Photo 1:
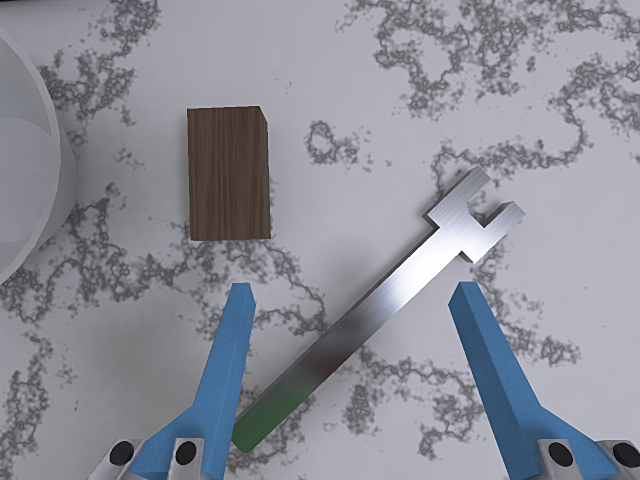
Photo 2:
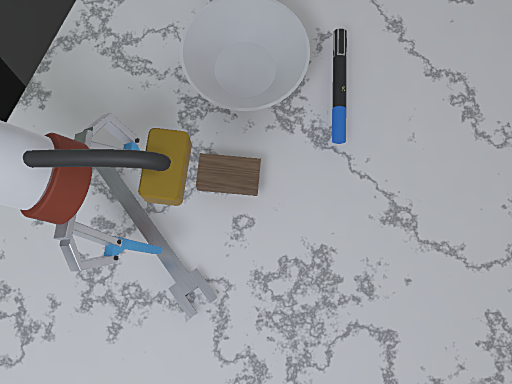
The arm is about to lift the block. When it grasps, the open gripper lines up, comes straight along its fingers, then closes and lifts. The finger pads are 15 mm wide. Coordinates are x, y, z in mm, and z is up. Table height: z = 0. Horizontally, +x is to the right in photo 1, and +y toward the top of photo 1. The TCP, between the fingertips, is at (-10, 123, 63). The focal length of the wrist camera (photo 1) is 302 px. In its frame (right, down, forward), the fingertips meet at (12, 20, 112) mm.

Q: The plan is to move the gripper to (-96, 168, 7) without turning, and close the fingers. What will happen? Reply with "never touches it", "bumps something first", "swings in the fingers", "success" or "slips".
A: bumps something first

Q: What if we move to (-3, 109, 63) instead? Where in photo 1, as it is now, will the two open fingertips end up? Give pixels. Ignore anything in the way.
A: (272, 334) and (473, 334)

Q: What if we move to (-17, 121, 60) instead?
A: (237, 300) and (430, 299)

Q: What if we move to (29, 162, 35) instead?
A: (352, 202) and (512, 200)

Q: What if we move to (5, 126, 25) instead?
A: (301, 276) and (450, 275)

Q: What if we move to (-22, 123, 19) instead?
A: (252, 280) and (395, 279)

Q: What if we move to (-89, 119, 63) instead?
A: (44, 305) and (240, 304)
